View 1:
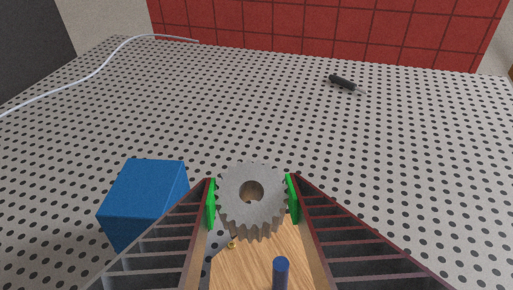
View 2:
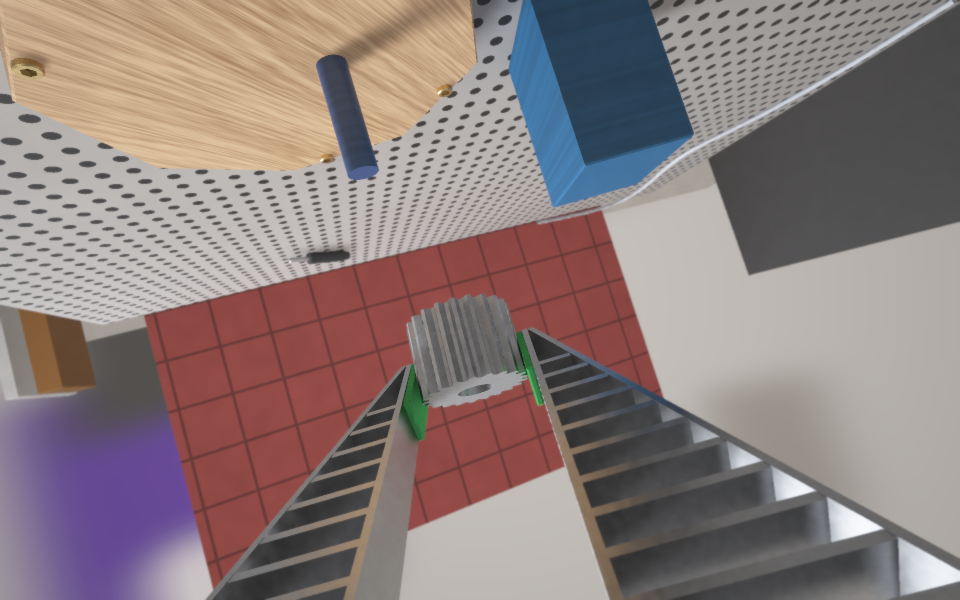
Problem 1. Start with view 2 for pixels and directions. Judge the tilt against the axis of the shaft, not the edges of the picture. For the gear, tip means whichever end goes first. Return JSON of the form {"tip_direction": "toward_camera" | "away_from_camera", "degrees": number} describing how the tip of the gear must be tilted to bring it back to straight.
{"tip_direction": "toward_camera", "degrees": 18.0}
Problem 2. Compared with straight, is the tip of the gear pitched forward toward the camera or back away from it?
The tip is pitched back away from the camera.
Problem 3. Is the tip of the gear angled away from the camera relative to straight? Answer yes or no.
yes
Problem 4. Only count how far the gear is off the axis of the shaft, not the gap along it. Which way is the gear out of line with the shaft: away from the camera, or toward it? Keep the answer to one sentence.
It is out of line toward the camera.
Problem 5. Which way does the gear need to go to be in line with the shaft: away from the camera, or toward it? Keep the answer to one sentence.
It needs to go away from the camera.
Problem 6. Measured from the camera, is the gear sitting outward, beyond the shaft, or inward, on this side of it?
Inward
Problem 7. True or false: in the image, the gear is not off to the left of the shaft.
True
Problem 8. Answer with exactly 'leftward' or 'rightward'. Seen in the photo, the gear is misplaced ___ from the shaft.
rightward
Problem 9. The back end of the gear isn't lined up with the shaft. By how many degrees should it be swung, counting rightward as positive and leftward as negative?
+3.0°
